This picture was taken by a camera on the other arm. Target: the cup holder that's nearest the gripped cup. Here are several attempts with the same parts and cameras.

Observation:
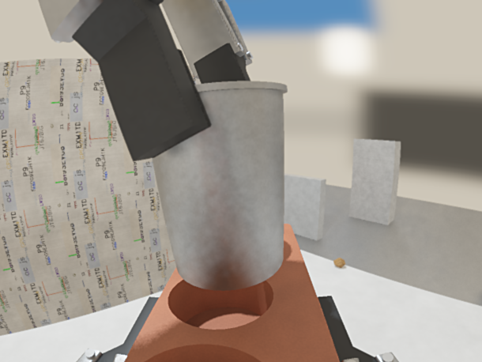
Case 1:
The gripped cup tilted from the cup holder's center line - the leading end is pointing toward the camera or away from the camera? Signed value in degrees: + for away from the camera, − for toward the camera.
+4
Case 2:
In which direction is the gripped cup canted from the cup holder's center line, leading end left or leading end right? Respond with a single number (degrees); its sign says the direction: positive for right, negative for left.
+2
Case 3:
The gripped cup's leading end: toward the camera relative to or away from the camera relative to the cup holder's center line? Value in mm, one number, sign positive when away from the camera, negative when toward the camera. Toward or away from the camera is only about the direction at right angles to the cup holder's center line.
-2
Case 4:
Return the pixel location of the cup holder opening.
(220, 294)
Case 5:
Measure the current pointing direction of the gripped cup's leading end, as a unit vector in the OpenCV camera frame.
[0.08, 0.96, 0.28]
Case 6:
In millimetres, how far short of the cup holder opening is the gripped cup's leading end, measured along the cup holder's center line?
20 mm

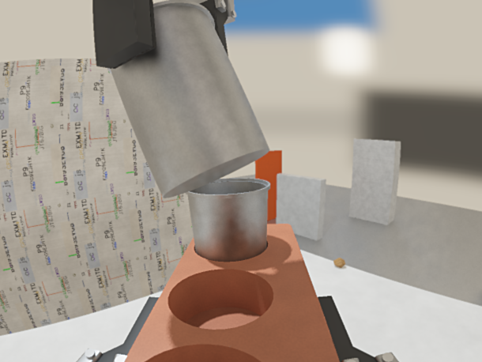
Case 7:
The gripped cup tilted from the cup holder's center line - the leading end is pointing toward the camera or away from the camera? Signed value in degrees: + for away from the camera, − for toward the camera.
-15
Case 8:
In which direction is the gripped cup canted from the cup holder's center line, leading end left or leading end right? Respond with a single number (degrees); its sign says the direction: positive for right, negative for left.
+20
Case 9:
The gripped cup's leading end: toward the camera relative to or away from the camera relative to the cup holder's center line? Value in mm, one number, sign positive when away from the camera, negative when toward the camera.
-1
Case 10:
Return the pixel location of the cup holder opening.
(220, 294)
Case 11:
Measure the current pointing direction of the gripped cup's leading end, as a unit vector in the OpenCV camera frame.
[0.41, 0.91, -0.01]
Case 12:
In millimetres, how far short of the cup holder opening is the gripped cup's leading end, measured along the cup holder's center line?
55 mm

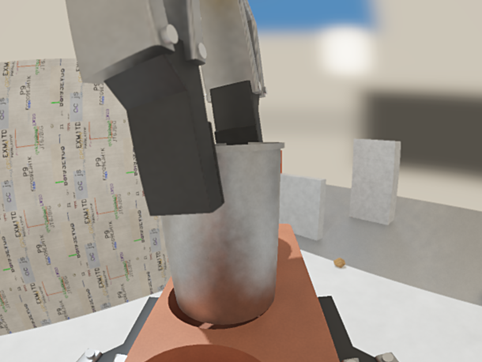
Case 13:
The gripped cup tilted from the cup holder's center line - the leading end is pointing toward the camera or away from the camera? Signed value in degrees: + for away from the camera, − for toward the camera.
-1
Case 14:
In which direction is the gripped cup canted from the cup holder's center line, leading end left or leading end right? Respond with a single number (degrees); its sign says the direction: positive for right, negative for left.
0
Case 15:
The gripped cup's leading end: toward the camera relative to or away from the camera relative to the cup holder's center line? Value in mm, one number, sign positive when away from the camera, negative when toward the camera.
0
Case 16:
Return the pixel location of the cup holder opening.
(220, 294)
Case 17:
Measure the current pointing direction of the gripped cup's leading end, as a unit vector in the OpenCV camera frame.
[0.04, 0.98, 0.19]
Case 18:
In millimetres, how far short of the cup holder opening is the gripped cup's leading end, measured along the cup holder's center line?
1 mm

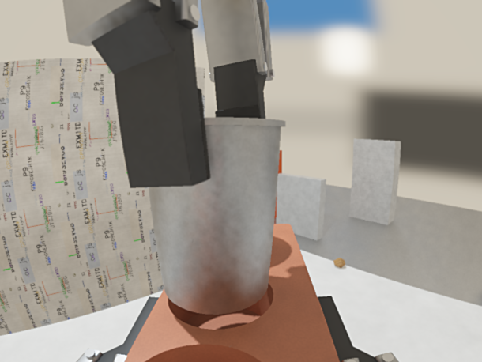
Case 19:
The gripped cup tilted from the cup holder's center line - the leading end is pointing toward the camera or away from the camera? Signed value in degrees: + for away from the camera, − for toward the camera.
+2
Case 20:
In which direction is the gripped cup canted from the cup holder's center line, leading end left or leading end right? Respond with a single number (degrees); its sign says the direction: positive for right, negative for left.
-3
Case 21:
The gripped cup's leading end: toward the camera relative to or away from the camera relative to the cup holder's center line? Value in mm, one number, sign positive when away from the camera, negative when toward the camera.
-3
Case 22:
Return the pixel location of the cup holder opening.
(220, 294)
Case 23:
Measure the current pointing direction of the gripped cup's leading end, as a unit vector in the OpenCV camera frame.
[-0.01, 0.97, 0.23]
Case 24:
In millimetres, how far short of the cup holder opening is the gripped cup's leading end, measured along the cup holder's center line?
10 mm

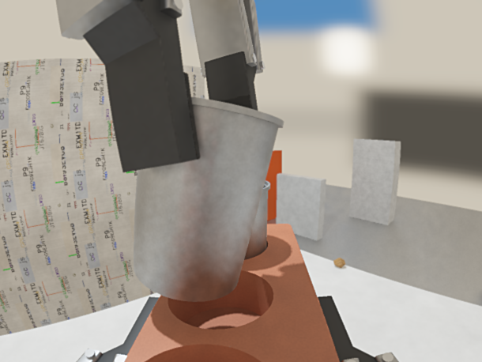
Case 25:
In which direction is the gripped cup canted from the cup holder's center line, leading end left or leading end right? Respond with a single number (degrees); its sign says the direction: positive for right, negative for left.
-14
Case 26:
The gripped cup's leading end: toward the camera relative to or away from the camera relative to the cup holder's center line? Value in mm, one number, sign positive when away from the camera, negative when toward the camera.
-2
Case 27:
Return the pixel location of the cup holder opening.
(220, 294)
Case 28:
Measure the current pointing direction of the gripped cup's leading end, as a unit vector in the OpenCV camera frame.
[-0.20, 0.96, 0.20]
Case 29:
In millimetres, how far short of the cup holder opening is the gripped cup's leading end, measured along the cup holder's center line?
16 mm

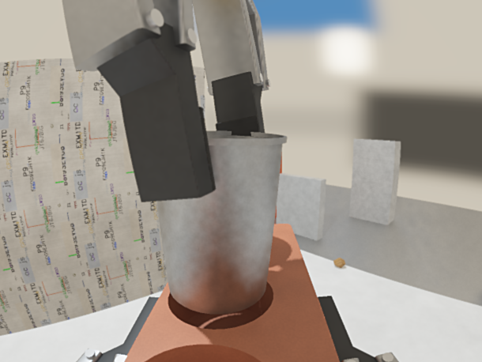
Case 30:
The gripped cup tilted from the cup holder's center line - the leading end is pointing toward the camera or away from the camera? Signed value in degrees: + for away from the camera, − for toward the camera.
+4
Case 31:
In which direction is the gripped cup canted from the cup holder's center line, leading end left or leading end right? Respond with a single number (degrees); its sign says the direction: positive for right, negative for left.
-4
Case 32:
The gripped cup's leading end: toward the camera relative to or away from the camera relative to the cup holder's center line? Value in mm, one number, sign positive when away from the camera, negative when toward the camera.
+3
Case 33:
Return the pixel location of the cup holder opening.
(220, 294)
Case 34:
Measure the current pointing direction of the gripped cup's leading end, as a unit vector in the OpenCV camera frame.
[-0.03, 0.96, 0.26]
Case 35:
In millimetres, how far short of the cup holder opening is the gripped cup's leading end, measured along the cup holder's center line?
5 mm

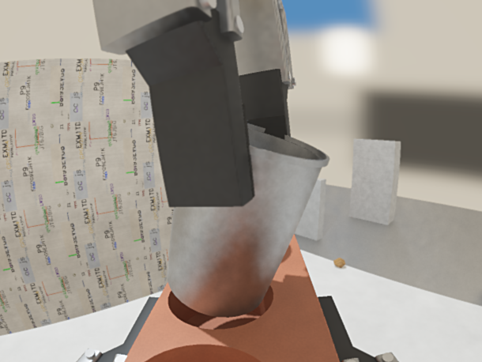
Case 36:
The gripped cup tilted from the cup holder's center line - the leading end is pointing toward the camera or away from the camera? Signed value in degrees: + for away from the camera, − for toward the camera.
+11
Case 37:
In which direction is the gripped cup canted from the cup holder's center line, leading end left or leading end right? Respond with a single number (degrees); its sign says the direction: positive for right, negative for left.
-16
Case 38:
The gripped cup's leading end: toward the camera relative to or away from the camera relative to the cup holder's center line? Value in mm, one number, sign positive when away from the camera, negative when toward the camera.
+1
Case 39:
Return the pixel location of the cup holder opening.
(220, 294)
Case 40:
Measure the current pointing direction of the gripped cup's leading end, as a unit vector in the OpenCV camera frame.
[-0.25, 0.90, 0.35]
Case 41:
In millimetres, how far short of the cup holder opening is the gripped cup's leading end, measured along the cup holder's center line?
8 mm

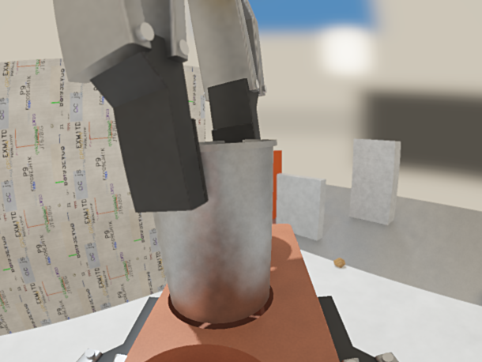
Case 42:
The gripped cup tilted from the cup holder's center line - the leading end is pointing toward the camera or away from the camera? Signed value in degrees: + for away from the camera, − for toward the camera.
0
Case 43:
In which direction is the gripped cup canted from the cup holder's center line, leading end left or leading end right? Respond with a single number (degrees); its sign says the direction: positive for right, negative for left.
0
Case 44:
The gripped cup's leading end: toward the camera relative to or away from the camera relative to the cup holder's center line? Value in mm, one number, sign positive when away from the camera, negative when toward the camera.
0
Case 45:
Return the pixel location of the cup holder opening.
(220, 294)
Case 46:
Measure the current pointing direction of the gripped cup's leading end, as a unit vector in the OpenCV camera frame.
[0.04, 0.98, 0.21]
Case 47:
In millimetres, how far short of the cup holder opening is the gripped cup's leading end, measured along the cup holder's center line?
1 mm
